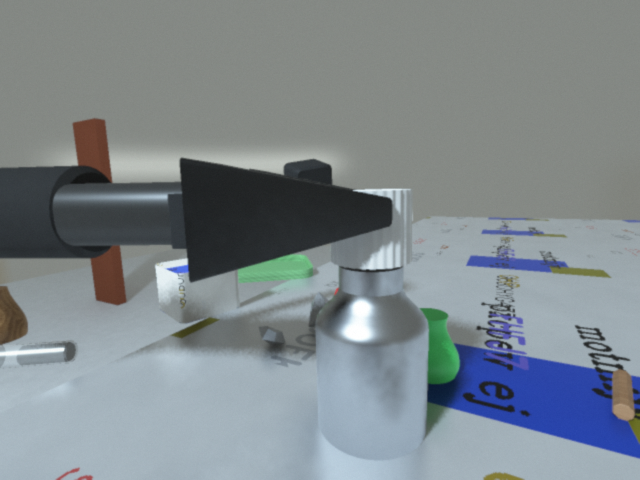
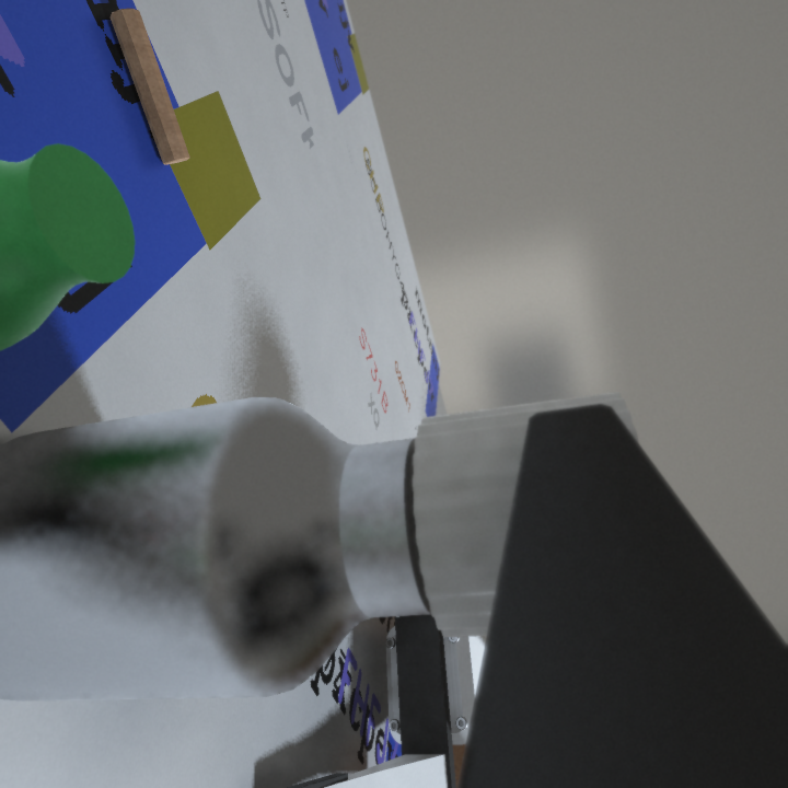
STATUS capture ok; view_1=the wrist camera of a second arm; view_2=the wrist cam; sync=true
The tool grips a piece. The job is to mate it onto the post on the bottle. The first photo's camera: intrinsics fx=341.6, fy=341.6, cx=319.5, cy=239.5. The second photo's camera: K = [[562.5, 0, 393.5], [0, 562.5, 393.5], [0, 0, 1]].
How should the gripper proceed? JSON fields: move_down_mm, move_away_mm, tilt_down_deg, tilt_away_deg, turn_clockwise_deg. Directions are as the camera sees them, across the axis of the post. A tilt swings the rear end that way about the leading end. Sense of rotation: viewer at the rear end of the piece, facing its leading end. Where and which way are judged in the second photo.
{"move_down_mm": -0.1, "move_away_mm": -0.3, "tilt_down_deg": 0, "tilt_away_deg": 0, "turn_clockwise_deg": 0}
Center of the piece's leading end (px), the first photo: [370, 259]
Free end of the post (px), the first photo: [370, 263]
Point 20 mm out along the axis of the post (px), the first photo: [370, 216]
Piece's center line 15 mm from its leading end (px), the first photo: [370, 224]
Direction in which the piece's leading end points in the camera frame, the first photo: [0.03, 0.99, 0.16]
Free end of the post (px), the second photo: [430, 522]
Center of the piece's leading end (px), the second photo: [439, 522]
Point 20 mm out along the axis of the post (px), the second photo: [559, 510]
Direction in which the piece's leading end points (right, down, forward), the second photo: [-0.96, 0.14, 0.25]
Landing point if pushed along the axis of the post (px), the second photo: [430, 522]
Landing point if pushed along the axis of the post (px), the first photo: [370, 263]
